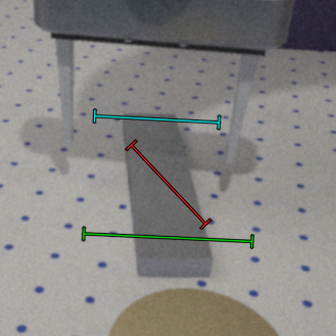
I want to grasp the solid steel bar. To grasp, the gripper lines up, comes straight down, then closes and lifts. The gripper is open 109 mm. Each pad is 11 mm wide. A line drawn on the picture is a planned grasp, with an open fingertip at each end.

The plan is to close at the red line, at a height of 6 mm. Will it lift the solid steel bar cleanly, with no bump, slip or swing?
No.
